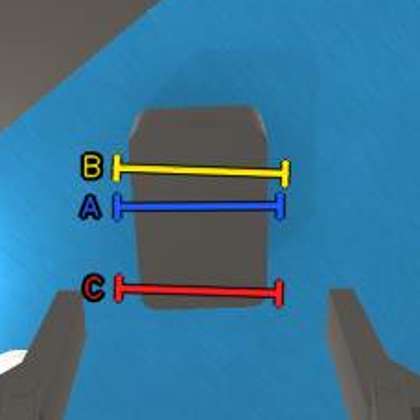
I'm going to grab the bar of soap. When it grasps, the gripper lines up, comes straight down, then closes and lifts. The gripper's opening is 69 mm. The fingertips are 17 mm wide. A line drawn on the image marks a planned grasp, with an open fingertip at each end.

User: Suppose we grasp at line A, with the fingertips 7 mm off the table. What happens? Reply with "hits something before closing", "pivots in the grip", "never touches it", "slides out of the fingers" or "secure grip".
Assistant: secure grip
